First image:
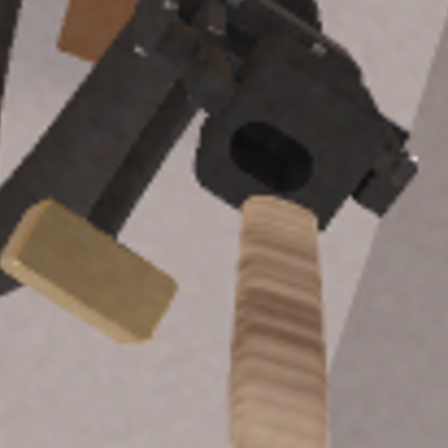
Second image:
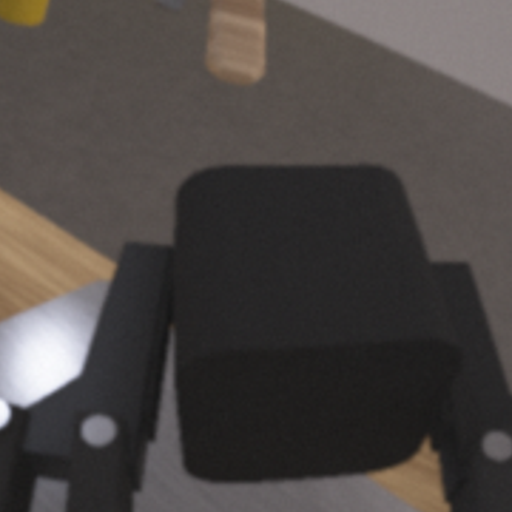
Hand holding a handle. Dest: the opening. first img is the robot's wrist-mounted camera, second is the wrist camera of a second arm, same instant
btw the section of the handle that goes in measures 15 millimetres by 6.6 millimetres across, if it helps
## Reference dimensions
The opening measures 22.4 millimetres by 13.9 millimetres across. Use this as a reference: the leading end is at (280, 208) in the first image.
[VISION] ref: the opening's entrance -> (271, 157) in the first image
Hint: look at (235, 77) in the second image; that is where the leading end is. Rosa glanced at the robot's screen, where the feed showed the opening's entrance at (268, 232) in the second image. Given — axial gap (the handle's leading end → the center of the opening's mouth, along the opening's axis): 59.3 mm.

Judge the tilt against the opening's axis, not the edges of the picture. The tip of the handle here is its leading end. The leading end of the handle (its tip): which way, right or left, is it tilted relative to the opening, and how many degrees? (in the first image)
Right, 1.7°
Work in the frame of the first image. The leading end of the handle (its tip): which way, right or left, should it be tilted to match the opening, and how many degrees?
Left, 1.7°
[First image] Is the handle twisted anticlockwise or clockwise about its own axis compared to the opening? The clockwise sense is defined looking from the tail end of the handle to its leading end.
Anticlockwise
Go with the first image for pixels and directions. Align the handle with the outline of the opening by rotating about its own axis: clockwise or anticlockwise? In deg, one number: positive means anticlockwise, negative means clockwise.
-14.0
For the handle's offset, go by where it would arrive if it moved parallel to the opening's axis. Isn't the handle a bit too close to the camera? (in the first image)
Yes
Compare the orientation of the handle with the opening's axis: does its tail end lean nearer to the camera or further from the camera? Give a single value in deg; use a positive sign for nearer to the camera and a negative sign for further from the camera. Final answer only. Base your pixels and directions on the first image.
-7.8
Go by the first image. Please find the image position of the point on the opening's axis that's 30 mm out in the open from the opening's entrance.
(273, 194)
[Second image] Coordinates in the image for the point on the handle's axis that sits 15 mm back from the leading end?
(236, 40)
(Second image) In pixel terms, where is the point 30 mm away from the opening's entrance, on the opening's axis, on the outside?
(255, 129)
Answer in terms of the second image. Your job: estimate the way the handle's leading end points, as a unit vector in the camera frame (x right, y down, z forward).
[0.06, 0.68, -0.73]
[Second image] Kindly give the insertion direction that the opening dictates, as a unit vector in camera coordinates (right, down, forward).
[0.14, 0.58, -0.80]
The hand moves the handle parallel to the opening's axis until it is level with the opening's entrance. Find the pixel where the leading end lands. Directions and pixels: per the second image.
(250, 256)
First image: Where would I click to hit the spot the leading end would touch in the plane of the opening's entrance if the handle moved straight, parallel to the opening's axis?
(275, 132)
